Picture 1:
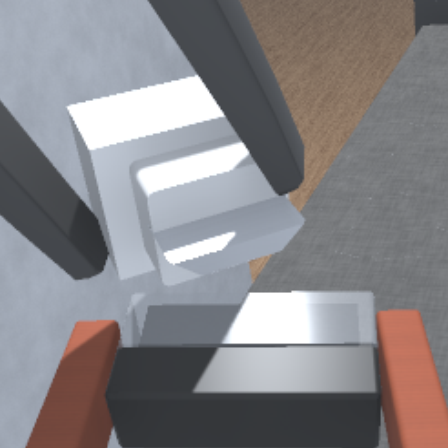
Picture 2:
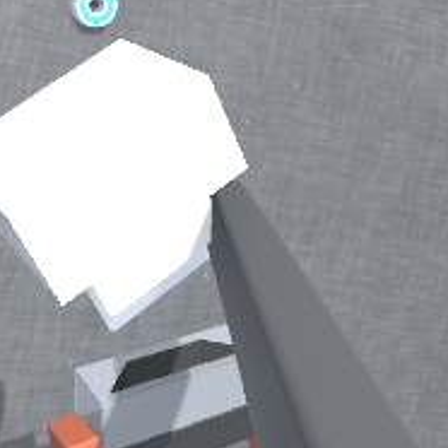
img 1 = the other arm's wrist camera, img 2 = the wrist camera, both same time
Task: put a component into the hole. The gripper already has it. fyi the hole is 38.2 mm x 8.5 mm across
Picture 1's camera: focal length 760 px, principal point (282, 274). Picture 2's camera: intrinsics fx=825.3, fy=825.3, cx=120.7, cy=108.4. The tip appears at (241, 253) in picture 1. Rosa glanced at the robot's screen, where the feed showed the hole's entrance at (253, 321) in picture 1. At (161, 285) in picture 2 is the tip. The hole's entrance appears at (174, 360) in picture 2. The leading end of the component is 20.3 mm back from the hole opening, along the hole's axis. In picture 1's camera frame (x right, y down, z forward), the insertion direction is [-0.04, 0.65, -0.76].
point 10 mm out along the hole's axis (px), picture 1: (257, 285)
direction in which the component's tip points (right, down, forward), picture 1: [0.42, 0.56, -0.71]
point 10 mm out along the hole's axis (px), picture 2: (175, 322)
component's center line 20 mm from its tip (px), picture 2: (126, 219)
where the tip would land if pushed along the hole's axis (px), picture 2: (159, 363)
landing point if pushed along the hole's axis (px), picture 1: (233, 322)
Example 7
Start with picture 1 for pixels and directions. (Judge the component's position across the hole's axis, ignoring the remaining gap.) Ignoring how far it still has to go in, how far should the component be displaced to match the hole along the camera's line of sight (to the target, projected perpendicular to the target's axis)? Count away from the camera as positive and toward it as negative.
-1 mm
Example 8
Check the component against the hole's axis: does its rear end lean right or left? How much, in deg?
26° left
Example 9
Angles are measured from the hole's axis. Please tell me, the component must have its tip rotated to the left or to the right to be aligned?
To the left.
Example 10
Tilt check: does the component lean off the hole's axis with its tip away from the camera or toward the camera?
toward
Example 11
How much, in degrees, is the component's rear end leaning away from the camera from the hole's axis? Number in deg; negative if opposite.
5
